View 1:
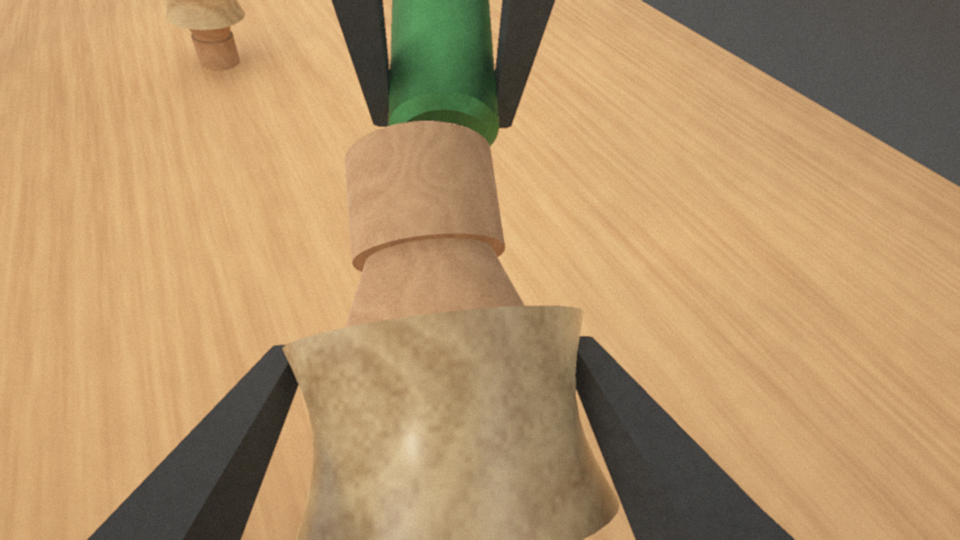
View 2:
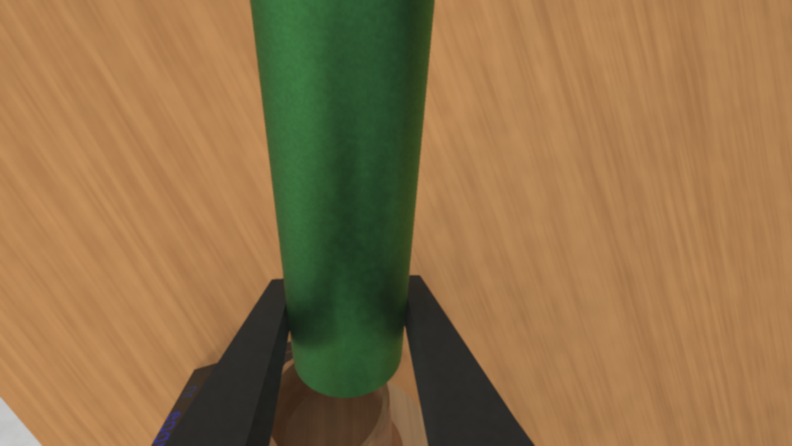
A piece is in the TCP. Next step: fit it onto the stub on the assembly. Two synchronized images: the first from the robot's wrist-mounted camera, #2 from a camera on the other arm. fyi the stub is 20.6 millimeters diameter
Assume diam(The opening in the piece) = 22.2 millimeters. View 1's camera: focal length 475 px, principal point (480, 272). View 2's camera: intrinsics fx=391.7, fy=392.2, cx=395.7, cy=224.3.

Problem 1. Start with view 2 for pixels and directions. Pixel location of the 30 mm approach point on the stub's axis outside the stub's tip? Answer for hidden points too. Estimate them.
(349, 443)
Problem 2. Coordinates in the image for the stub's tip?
(348, 356)
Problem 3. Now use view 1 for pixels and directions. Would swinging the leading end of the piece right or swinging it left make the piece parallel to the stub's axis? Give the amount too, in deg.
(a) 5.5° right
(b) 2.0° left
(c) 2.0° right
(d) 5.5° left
a
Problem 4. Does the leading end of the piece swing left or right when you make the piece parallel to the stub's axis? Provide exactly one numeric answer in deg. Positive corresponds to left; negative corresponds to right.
-5.5
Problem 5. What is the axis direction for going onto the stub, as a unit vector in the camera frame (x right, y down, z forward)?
[-0.05, -0.93, 0.36]
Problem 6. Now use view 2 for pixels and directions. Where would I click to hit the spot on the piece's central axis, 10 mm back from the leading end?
(332, 422)
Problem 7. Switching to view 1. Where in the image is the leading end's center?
(419, 159)
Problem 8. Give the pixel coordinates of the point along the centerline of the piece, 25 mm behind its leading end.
(435, 302)
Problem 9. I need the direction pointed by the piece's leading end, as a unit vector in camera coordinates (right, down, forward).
[-0.13, -0.97, 0.22]
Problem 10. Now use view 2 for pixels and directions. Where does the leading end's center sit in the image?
(325, 399)
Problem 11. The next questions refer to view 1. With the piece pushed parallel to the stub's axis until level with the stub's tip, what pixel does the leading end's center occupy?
(419, 125)
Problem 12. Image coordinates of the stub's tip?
(444, 140)
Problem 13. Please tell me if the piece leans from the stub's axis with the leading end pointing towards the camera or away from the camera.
Towards
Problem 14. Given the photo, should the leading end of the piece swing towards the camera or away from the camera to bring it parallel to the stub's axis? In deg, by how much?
7.8° away
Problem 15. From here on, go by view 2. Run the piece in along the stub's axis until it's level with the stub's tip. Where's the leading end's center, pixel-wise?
(324, 375)
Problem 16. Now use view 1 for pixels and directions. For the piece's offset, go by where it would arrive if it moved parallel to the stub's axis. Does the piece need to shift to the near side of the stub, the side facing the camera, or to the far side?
far
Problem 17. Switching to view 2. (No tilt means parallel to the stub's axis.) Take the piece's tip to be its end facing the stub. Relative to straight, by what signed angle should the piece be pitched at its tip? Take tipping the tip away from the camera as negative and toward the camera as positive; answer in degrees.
-7.6°
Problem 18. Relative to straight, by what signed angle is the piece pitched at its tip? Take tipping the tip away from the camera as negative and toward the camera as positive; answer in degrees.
+7.6°
